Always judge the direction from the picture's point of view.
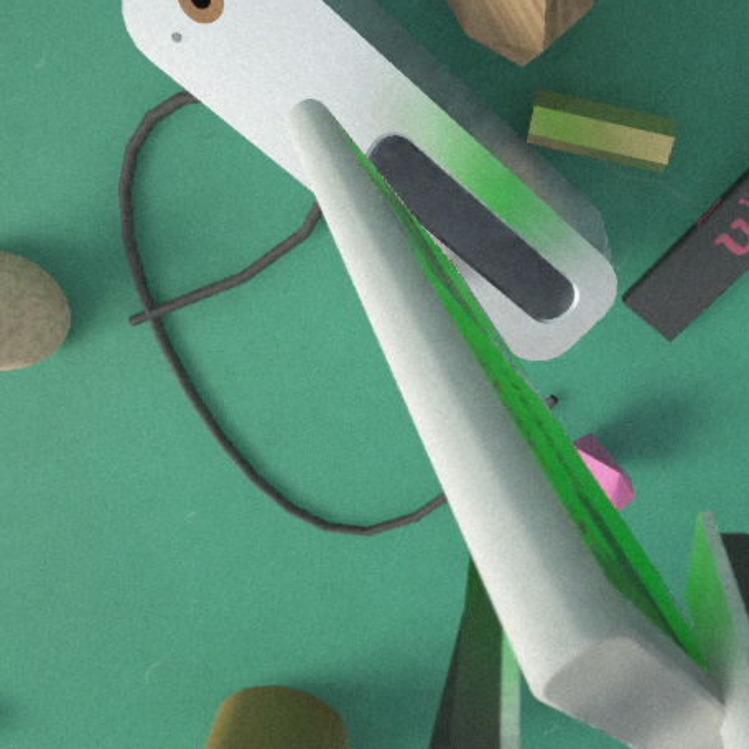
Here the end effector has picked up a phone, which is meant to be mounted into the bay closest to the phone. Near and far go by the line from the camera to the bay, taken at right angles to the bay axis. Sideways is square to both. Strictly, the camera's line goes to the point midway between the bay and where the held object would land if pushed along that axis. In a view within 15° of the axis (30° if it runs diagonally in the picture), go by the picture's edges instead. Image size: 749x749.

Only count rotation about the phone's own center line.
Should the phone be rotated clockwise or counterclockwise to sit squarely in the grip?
Clockwise
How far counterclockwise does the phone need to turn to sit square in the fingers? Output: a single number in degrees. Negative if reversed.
-29.4
